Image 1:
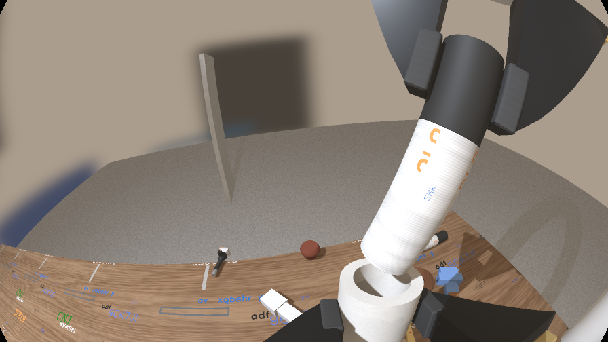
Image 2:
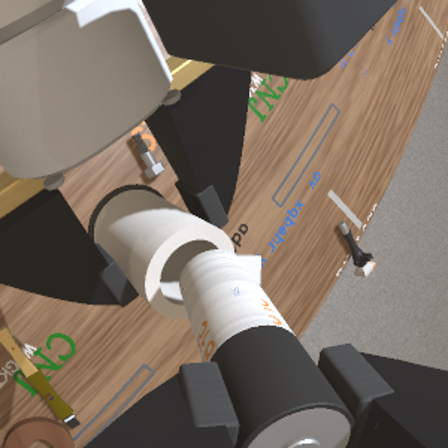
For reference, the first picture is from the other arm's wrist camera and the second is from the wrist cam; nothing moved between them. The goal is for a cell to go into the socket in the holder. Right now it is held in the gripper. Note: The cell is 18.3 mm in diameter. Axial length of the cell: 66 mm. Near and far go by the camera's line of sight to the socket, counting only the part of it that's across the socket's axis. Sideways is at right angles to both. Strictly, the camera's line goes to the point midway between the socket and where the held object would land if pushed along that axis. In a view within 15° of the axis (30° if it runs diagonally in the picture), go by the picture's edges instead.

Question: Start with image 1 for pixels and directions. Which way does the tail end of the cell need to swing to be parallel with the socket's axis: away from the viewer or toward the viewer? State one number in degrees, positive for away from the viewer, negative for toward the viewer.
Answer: 5
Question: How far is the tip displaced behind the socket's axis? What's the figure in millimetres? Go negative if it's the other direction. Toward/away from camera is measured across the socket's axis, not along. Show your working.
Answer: Image 1: tip at x=385, y=254, socket at x=382, y=277
Image 2: tip at x=213, y=280, socket at x=192, y=273
Let g be the gap along the axis, d the offset away from image 1's camera, and s the offset to the right in image 1
s ≈ -0.3 mm
In image 1 it looks 7.4 mm out along the axis: 0.82 g + 0.57 d = 7.4
In image 2 it looks -1.6 mm across the axis (down is positive): 0.65 d + 0.76 s = -1.6
Solving: g = 10.5 mm, d = -2.1 mm
Answer: -2.1
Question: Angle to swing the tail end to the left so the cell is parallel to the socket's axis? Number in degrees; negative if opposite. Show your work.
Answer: Tip at x=385, y=254
50 mm back along its center line: x=460, y=100
If it were straight, that would be at x=395, y=88
The difference has a component of 63.6 px to the right
At about 3.49 px/mm, that's 63.6 / 3.49 = 18.2 mm
Its tail end leans asin(18.2 / 50) = 21° that way, so its tip points to the left
Answer: 21
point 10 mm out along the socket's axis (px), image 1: x=387, y=253
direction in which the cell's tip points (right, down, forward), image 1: [-0.30, 0.89, 0.35]
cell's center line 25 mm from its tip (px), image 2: x=236, y=326
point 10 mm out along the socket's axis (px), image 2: x=211, y=287
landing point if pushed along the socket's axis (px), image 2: x=193, y=266
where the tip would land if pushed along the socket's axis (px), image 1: x=380, y=281
